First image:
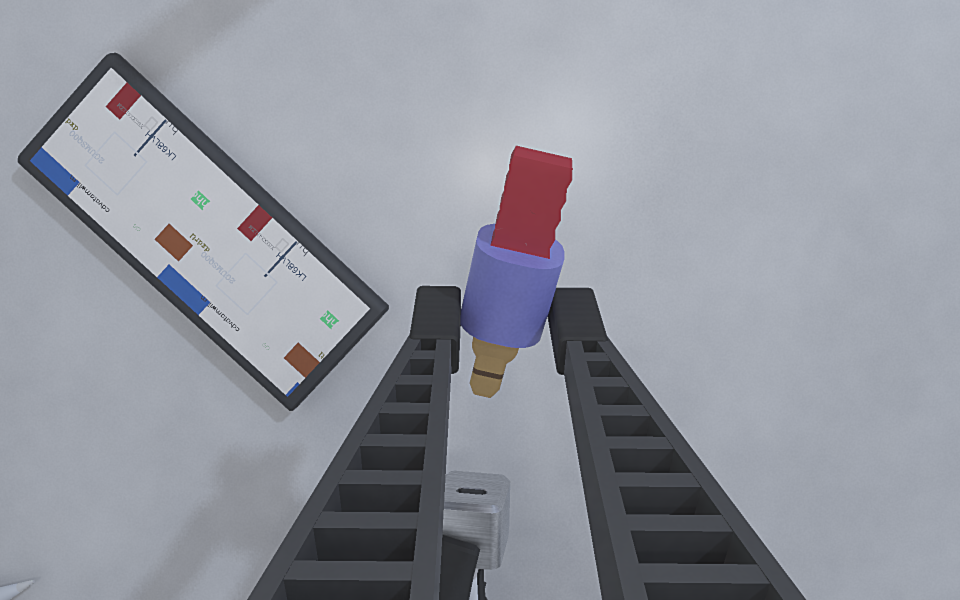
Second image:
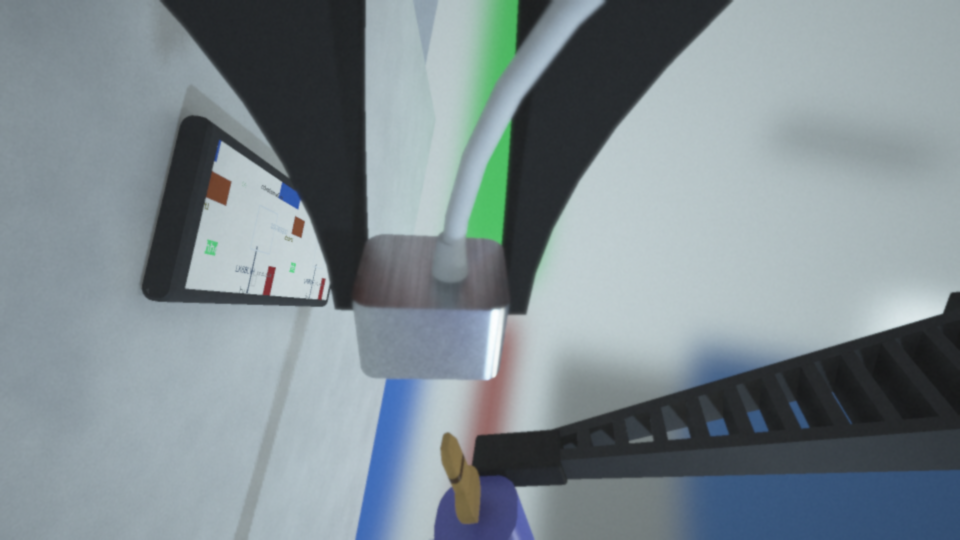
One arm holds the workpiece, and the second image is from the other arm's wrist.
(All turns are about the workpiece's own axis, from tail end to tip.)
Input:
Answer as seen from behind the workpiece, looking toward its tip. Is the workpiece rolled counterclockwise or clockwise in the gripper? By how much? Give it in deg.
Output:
clockwise, 6°
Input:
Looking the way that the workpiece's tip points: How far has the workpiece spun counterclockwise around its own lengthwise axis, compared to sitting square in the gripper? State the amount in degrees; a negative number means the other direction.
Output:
-6
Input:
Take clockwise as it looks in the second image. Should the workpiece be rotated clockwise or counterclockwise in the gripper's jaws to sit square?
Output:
clockwise
